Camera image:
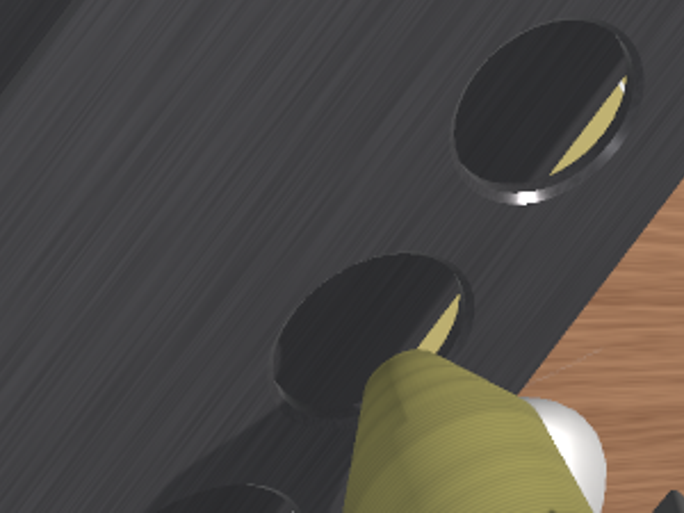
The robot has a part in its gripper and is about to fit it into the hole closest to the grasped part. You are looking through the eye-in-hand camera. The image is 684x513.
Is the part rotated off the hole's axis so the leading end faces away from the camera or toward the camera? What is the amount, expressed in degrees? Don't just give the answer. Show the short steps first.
If it were straight, the part would be seen about 49° from end-on
It's seen about 52° from end-on
Its rear end leans 52 - 49 = 3° away from the camera, so its leading end points toward the camera
So: 3 degrees toward

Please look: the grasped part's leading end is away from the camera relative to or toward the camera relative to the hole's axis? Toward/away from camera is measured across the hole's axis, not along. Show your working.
Leading end at (403, 381), hole at (375, 342)
Gap along the axis ≈ 5.7 mm
Pushed straight in, it lands at (387, 350)
Its miss has a component of 13.3 px away from the camera
Scale that way ≈ 5.42 px/mm
Offset = 13.3 / 5.42 = 2.5 mm
So: Away

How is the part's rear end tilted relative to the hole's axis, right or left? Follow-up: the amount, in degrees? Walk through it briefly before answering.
Leading end at (403, 381)
10 mm back along its center line: (431, 444)
If it were straight, that would be at (431, 441)
The difference has a component of 1.2 px left
At about 8.87 px/mm, that's 1.2 / 8.87 = 0.1 mm
Its rear end leans asin(0.1 / 10) = 1° that way, so its leading end points right
So: 1 degree left
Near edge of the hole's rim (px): (343, 276)
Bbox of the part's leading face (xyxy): [363, 349, 441, 413]
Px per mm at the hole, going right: 8.3
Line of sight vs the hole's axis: 47 degrees
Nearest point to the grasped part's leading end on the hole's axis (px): (389, 374)
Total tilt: 2 degrees
